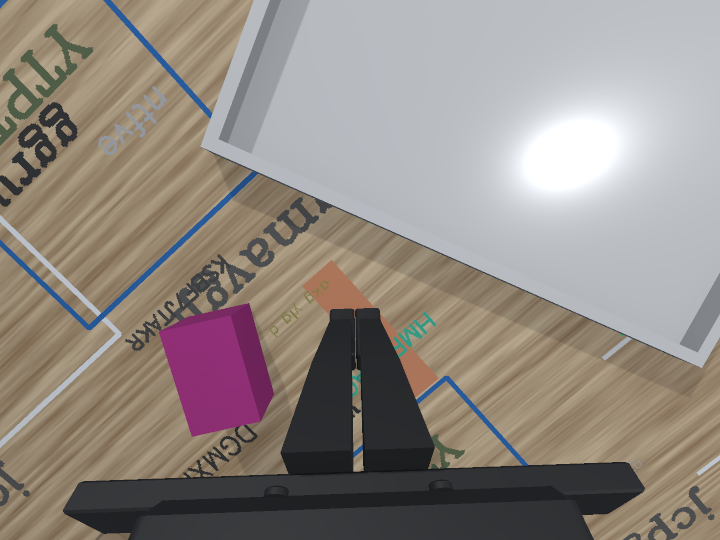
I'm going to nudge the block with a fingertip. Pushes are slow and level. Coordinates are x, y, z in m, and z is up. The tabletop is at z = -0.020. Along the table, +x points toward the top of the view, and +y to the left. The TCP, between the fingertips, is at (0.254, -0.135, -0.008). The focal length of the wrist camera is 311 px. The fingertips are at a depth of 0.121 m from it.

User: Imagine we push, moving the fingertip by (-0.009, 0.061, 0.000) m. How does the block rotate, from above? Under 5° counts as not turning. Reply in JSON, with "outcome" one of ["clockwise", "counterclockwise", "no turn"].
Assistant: {"outcome": "counterclockwise"}
